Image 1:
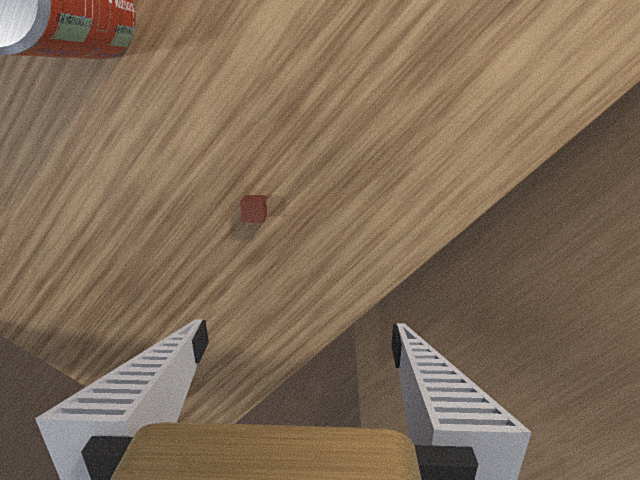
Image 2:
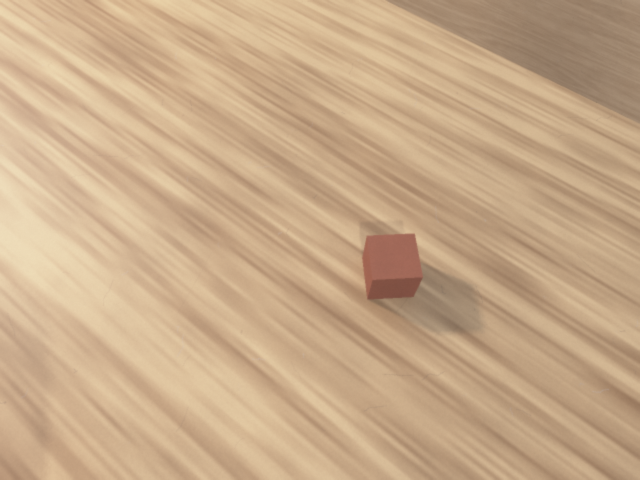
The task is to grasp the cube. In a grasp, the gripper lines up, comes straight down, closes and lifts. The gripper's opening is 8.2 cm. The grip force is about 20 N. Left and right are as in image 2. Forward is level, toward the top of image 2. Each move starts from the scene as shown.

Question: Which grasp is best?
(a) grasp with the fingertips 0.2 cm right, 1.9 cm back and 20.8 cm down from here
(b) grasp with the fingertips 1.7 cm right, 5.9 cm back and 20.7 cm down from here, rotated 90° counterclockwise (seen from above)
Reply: (b)

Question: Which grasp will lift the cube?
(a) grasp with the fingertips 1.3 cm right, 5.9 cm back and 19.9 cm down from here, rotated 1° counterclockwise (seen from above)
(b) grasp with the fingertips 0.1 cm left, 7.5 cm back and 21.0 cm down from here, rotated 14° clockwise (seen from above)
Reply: (a)

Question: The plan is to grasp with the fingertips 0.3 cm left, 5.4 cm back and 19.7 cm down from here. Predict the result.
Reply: The fingers miss it, and close on air.

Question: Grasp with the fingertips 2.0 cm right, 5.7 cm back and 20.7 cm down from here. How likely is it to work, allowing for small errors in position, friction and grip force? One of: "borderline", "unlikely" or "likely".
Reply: likely

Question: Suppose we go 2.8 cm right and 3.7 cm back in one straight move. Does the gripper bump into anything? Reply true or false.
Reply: false

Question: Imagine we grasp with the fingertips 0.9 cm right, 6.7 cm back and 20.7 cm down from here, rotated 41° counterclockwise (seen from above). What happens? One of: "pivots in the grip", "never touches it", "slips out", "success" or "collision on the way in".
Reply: slips out

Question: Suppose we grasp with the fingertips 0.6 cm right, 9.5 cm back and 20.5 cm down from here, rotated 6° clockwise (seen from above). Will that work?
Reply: No.

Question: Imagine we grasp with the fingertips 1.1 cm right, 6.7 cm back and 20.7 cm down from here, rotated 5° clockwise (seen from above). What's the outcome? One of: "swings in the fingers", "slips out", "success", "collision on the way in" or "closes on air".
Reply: success

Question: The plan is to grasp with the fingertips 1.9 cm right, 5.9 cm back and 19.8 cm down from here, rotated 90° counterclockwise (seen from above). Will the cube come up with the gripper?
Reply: Yes.

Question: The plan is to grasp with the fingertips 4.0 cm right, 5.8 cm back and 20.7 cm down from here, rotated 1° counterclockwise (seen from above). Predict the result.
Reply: The fingers miss it, and close on air.
